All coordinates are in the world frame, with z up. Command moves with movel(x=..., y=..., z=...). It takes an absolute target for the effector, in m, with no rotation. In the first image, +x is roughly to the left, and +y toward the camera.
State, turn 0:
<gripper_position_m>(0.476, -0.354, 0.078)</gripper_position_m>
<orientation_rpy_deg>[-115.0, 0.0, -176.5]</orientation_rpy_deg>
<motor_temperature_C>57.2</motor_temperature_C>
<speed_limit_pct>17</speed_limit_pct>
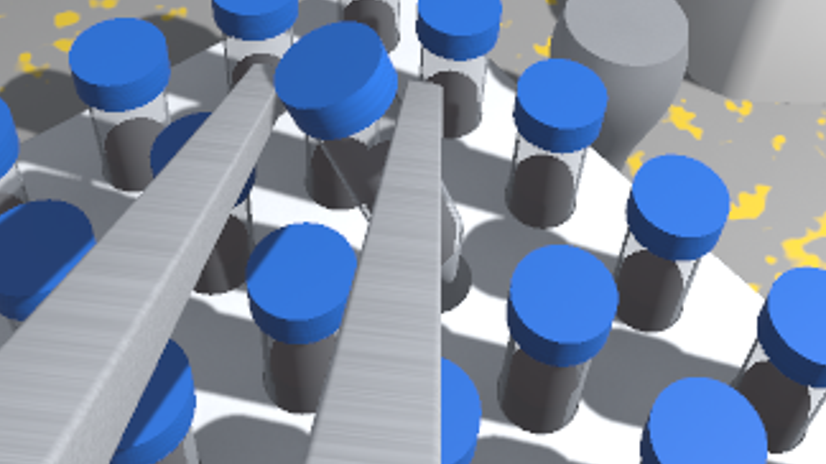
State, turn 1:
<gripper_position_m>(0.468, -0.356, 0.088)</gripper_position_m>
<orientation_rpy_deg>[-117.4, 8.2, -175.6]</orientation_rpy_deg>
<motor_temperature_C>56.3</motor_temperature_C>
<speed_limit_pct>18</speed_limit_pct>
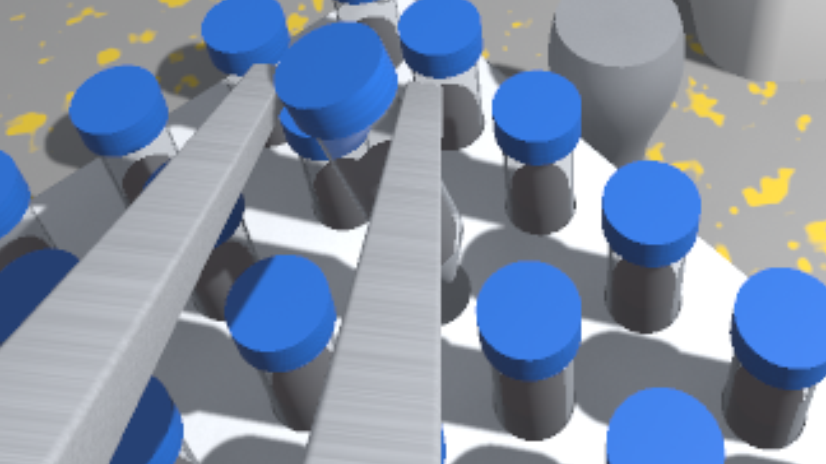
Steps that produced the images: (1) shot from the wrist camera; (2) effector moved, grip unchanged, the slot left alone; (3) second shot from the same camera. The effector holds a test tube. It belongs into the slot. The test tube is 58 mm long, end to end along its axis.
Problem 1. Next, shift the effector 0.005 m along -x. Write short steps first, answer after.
Now at (0.468, -0.356, 0.088)
Move by (-0.005, 0.000, 0.000)
x: 0.468 - 0.005 = 0.463
y: -0.356 + 0.000 = -0.356
z: 0.088 + 0.000 = 0.088
Answer: movel(x=0.463, y=-0.356, z=0.088)
